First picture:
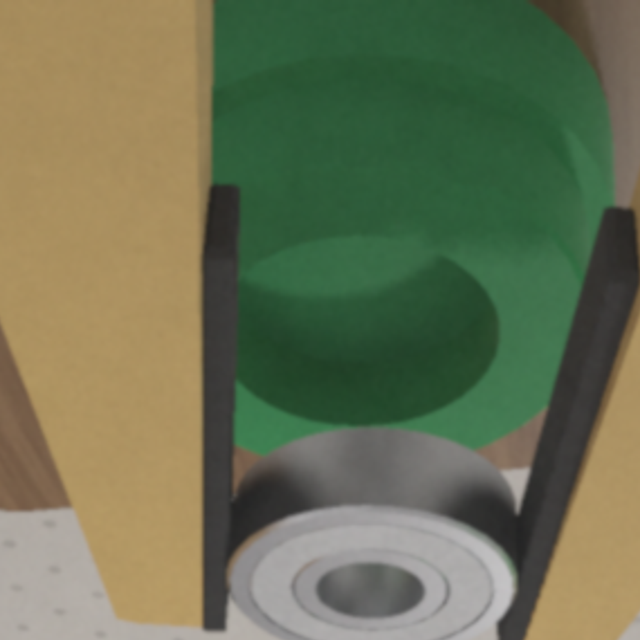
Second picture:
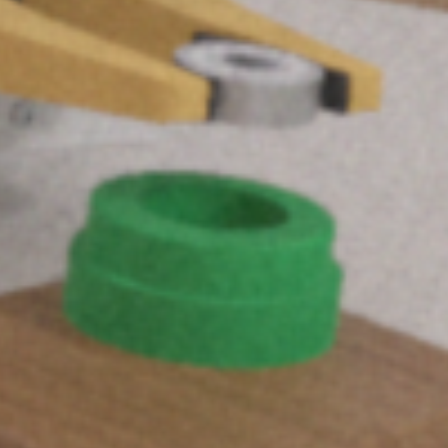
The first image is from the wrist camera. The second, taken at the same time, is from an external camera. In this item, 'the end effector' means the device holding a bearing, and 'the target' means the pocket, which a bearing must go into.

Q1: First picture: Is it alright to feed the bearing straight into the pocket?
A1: Not yet. Move the bearing 0.2 cm left and 0.2 cm to the near side. Then guide it straight in.
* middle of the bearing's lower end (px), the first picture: [373, 514]
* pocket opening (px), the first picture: [356, 339]
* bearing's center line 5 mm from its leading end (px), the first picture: [370, 572]
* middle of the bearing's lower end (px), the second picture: [243, 107]
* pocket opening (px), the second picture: [213, 206]
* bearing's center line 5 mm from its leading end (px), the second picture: [247, 73]
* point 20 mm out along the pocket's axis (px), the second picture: [230, 70]
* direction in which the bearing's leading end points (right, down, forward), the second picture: [-0.13, 0.95, 0.27]
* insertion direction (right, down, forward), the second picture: [-0.13, 0.95, 0.27]
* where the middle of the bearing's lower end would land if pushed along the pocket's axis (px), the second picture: [230, 208]
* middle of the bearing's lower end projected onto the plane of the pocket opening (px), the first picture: [379, 353]

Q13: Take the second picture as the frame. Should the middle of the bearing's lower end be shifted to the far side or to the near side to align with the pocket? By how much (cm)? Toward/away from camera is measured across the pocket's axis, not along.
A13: 0.0 cm

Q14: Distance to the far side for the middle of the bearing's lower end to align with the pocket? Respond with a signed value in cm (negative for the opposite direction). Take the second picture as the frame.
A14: 0.0
